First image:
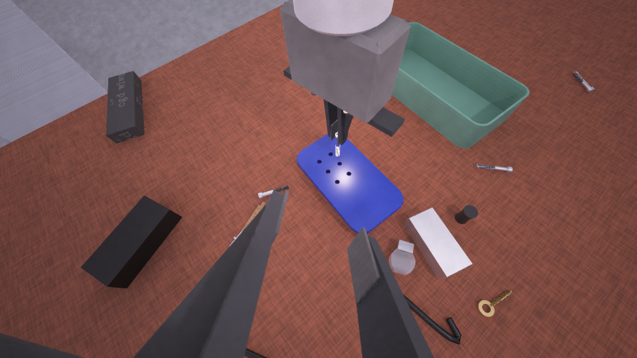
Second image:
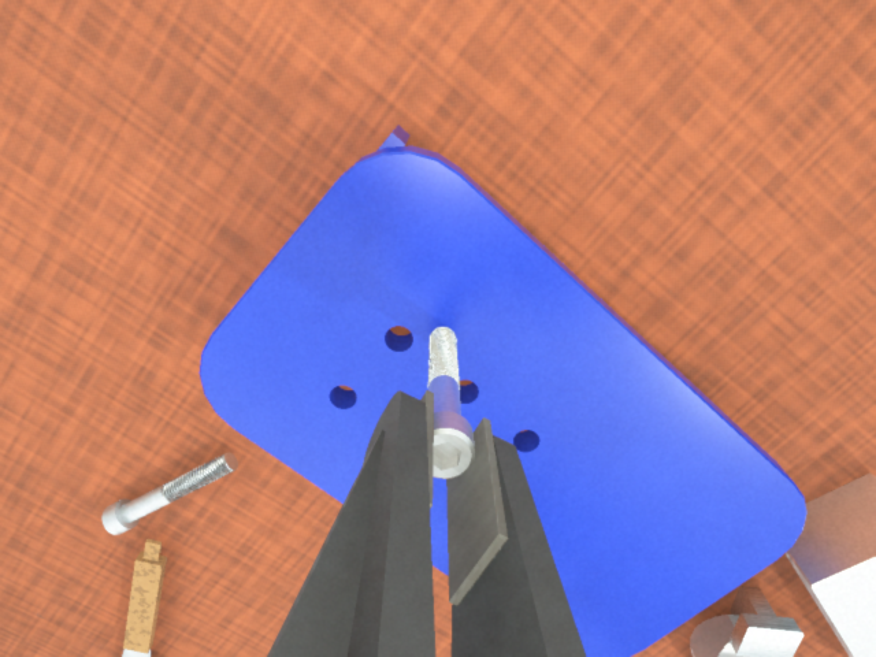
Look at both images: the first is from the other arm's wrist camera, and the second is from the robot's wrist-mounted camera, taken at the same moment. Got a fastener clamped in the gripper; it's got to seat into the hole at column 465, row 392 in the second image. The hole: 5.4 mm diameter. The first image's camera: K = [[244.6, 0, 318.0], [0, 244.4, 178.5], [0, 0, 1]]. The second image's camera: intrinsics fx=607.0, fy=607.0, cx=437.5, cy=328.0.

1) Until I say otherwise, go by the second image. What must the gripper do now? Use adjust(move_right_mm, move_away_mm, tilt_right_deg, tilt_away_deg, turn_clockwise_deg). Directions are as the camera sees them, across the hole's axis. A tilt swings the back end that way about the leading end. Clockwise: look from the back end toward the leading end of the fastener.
adjust(3.9, 11.5, -1, 1, 0)

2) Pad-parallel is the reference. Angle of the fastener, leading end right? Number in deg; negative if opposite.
0
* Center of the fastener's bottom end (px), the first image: (337, 154)
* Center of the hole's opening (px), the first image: (339, 163)
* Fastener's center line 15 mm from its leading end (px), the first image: (337, 147)
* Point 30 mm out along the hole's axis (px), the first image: (340, 148)
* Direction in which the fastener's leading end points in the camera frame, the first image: [0.05, 0.48, 0.88]
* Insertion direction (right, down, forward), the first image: [0.06, 0.46, 0.88]
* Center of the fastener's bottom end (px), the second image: (442, 338)
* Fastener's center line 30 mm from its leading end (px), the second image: (444, 424)
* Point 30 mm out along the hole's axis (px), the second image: (471, 492)
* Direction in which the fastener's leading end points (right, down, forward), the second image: [0.00, -0.38, 0.92]
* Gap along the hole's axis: 0.2 mm
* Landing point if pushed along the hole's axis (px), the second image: (442, 338)
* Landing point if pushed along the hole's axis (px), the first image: (337, 155)

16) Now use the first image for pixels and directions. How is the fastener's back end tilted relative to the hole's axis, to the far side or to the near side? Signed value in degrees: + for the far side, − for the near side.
1
